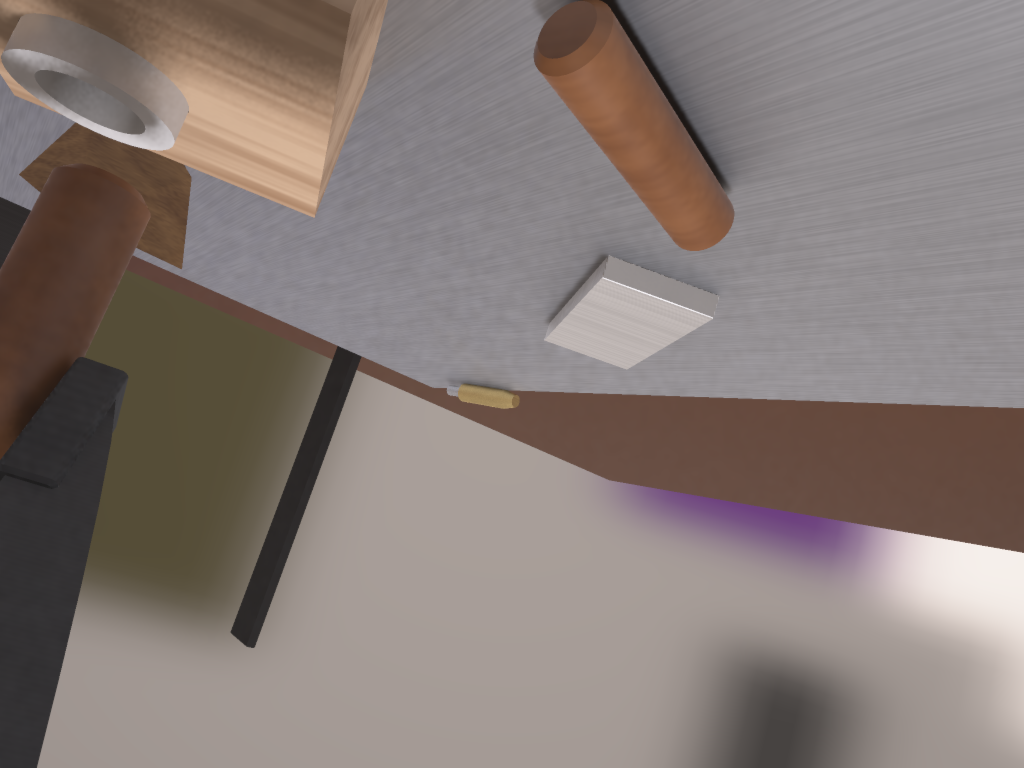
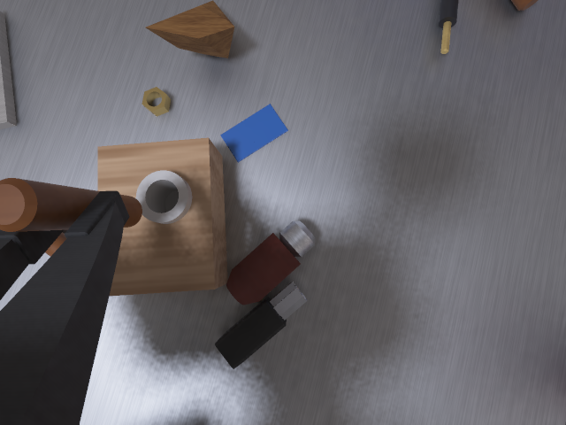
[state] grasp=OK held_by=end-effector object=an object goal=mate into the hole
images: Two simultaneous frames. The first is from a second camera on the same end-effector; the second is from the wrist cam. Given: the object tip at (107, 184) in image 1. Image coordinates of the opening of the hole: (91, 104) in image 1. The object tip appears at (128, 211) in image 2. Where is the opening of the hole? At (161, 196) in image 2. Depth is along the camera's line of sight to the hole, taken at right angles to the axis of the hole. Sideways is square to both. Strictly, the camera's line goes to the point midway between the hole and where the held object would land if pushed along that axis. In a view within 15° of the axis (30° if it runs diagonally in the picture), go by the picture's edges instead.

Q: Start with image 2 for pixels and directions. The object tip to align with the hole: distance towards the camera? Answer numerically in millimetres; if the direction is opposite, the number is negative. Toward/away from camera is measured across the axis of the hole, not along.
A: +5
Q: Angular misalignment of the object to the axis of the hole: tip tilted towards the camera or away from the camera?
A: away
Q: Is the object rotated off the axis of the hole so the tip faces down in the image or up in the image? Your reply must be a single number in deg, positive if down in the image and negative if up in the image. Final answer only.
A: -5
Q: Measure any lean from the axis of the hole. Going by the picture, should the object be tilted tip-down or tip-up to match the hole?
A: tip-down
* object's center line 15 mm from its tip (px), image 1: (58, 283)
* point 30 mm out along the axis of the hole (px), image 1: (2, 293)
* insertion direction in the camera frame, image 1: [0.30, -0.93, 0.20]
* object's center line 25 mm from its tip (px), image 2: (89, 209)
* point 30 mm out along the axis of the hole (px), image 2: (126, 181)
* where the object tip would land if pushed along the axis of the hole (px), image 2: (143, 215)
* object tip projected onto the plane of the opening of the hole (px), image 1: (143, 105)
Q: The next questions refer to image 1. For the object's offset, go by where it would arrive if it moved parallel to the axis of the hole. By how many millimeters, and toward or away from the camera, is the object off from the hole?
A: 10 mm toward the camera.
